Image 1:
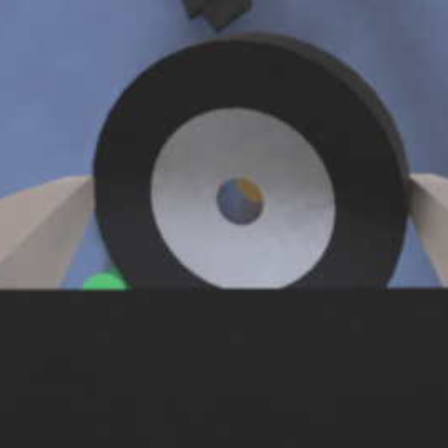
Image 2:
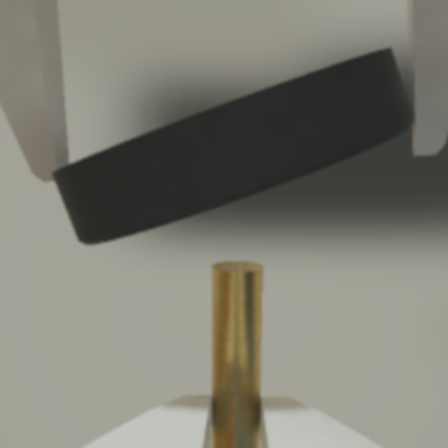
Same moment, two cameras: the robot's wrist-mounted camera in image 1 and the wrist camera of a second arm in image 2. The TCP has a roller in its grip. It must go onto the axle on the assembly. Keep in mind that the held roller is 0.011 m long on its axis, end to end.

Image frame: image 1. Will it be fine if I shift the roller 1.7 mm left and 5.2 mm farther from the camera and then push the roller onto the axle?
No. Tilt the roller's tail end 20 degrees right and 7 degrees farther from the camera, pivoting on its leading end. Then make that move, and slide it straight on.
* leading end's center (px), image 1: [257, 180]
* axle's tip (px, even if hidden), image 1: [250, 188]
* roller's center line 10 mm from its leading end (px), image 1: [241, 199]
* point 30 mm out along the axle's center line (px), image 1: [268, 257]
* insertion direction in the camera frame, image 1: [-0.08, -0.17, 0.98]
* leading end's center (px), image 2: [244, 185]
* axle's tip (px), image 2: [237, 266]
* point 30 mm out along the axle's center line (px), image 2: [239, 53]
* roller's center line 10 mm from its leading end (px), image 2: [222, 120]
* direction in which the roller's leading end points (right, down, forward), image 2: [0.34, 0.93, 0.16]
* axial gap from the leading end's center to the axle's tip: 11.2 mm
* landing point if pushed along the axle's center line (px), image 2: [244, 258]
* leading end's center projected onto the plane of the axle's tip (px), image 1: [251, 160]
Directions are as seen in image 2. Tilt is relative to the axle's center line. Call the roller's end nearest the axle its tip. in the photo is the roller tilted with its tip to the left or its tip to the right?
right
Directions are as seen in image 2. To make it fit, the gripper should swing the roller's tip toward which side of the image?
Left
